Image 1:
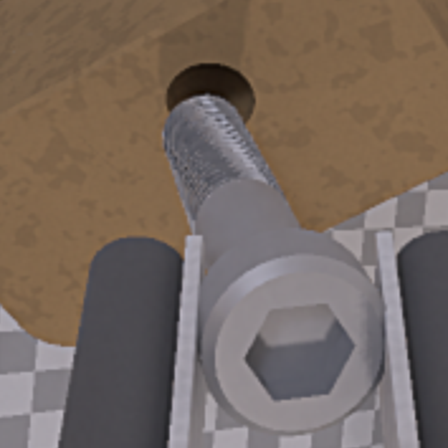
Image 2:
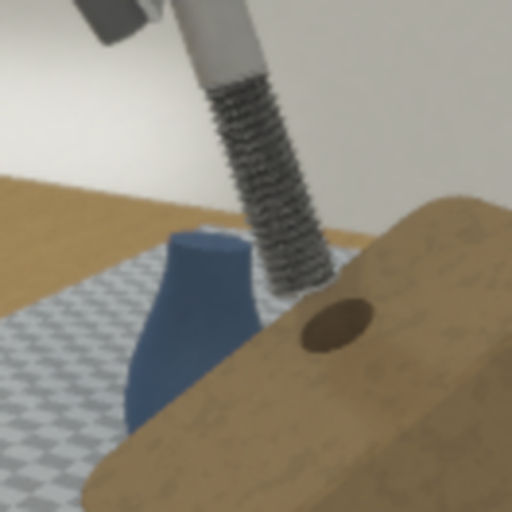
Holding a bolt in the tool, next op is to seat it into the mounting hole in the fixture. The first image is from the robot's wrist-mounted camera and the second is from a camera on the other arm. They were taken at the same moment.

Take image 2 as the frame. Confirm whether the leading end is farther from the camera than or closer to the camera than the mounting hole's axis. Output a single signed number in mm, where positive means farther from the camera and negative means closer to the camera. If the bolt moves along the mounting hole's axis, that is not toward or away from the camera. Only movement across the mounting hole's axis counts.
0.2
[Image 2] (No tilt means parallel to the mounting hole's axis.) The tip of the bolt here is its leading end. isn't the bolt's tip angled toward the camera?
yes
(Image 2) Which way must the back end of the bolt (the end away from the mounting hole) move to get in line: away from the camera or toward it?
Toward it
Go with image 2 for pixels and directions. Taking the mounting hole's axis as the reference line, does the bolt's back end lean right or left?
right
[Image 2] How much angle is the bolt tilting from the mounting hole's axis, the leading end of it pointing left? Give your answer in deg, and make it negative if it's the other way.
15
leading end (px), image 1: [202, 134]
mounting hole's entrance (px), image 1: [210, 100]
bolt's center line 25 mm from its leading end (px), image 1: [229, 193]
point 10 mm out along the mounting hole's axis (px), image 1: [207, 139]
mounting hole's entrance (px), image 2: [336, 325]
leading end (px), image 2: [305, 286]
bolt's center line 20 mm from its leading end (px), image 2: [265, 169]
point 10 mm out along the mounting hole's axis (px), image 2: [304, 278]
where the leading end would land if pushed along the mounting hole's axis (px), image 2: [332, 327]
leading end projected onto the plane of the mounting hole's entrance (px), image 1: [205, 101]
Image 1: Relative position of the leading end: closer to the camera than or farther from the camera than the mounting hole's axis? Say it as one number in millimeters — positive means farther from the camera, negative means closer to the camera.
0.1
